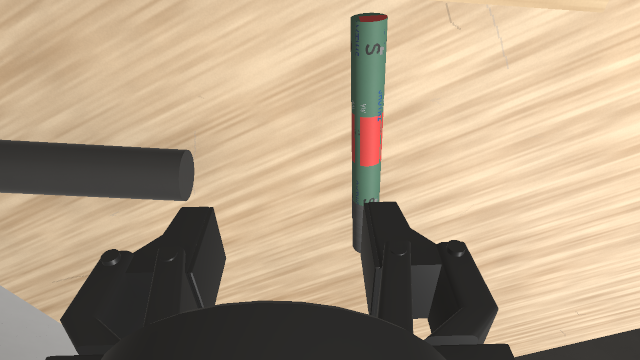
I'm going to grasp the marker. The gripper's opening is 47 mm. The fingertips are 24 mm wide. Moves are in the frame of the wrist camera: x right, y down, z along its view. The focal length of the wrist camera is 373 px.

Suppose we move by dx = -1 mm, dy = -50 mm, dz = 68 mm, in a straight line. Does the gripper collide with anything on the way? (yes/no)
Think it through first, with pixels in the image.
Path of the gripper's tip: [291, 231] to [298, 115]
Height above the table: 89 mm to 4 mm
After 74 mm, a finger hits the marker at [368, 102].
Answer: yes

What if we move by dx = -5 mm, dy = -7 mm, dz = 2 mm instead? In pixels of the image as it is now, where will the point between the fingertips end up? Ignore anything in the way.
[276, 210]

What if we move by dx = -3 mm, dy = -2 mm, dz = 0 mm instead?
[283, 225]

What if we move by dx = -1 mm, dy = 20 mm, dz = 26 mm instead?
[293, 272]

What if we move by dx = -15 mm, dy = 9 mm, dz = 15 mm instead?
[252, 249]
